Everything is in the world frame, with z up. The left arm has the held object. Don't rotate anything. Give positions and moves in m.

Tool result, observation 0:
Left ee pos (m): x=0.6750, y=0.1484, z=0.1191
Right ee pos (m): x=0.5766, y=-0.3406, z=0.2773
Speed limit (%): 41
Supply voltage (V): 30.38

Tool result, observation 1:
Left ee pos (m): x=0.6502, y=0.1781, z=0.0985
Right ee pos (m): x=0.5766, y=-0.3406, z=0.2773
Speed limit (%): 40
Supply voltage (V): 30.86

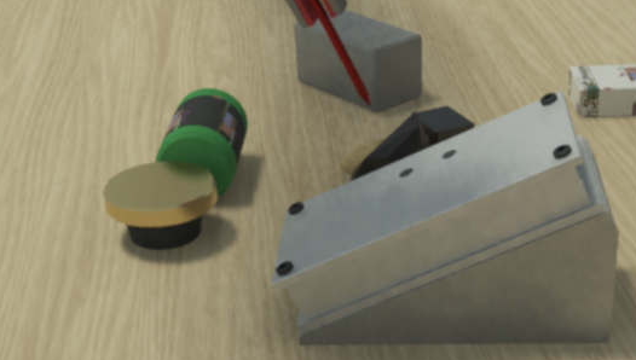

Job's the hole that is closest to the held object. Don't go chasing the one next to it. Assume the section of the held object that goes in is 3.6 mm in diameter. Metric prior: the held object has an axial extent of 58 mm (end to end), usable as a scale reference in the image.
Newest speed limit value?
40%
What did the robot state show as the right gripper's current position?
x=0.5766, y=-0.3406, z=0.2773
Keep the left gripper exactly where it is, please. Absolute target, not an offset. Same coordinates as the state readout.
x=0.6502, y=0.1781, z=0.0985
